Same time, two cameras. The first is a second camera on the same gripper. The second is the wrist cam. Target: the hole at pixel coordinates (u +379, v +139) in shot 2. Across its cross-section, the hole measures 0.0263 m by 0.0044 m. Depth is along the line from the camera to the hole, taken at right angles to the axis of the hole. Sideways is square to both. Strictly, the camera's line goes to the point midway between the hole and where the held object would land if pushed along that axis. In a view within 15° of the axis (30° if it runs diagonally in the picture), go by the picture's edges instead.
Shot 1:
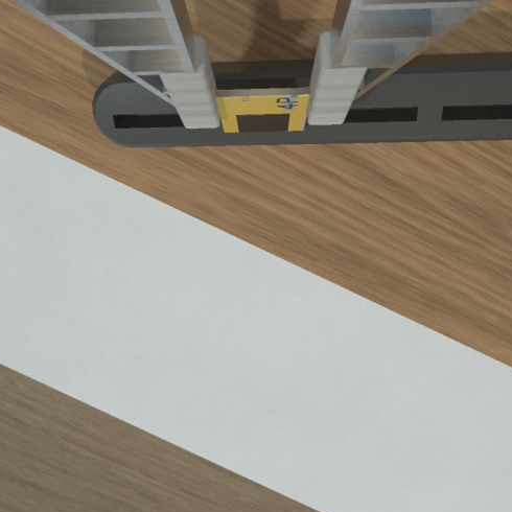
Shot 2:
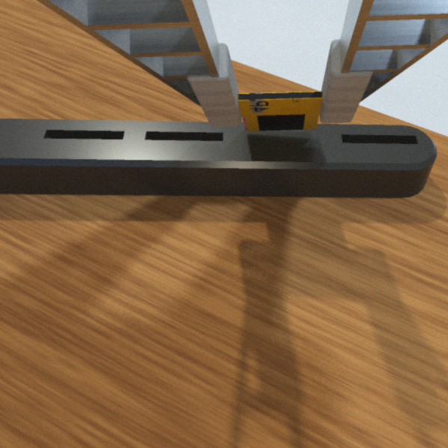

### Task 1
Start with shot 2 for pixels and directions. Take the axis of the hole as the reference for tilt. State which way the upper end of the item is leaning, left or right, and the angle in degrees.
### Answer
Right, 2 degrees

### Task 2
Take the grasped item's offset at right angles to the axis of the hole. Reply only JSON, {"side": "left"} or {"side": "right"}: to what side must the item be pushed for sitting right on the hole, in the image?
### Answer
{"side": "right"}

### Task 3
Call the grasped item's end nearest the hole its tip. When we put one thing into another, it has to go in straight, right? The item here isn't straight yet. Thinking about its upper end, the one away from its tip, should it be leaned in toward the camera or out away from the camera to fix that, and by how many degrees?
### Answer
Out away from the camera, 35 degrees.
